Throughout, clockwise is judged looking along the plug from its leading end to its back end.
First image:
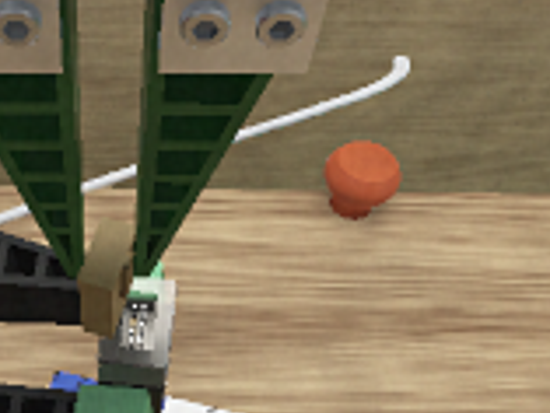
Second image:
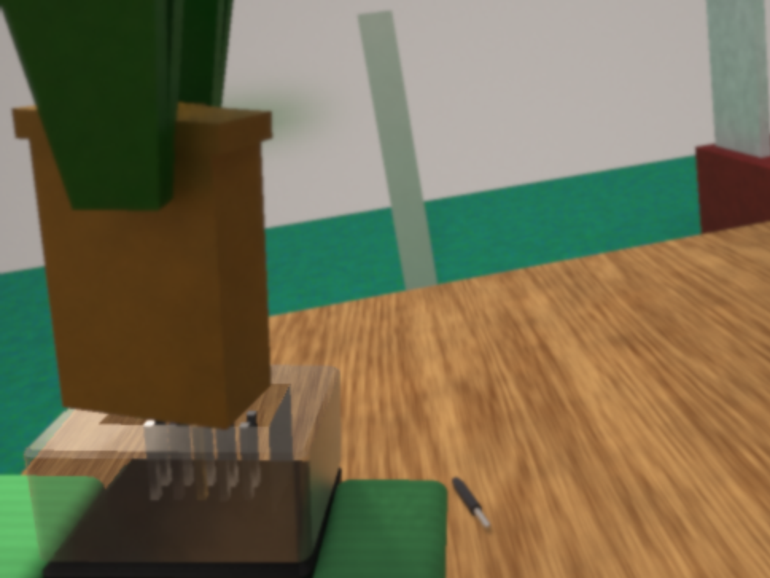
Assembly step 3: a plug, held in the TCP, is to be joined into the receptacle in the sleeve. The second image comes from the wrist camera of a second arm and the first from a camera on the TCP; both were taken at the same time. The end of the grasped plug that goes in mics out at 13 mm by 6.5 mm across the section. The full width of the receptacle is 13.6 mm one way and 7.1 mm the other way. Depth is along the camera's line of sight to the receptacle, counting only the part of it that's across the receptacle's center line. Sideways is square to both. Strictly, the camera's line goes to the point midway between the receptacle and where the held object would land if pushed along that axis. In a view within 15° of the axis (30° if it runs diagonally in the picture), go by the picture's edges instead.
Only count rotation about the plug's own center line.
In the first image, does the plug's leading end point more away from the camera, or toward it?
Away

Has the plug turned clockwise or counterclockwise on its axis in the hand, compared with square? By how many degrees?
Counterclockwise, 18.1°

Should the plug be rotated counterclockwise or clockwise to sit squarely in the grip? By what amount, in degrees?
Clockwise, 18.1°
